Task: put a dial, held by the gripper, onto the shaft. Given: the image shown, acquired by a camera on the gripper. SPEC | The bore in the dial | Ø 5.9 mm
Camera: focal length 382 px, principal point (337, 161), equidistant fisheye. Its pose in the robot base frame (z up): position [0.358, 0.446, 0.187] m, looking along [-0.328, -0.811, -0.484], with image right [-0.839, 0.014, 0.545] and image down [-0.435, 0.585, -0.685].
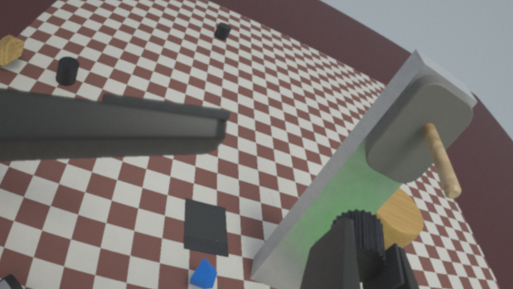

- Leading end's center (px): (356, 228)
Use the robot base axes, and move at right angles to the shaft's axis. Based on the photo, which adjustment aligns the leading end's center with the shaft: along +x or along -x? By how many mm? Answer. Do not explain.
18.3 mm -x
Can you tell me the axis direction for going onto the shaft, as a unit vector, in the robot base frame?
[0.00, -1.00, 0.00]
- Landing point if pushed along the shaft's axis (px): (356, 227)
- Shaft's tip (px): (453, 194)
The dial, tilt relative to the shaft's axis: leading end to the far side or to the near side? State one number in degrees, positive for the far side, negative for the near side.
2
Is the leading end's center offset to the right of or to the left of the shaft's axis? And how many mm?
33.3 mm left
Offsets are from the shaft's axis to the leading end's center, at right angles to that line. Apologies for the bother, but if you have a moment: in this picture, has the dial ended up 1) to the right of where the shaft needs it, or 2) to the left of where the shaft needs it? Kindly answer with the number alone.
2
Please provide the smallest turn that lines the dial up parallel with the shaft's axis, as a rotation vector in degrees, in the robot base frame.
[0, 0, 3]
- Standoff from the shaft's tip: 0.6 mm
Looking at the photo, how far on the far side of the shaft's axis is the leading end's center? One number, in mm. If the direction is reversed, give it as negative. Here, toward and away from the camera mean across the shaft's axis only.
5.2
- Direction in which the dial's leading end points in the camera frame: [0.03, -0.56, 0.83]
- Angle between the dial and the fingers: 3°
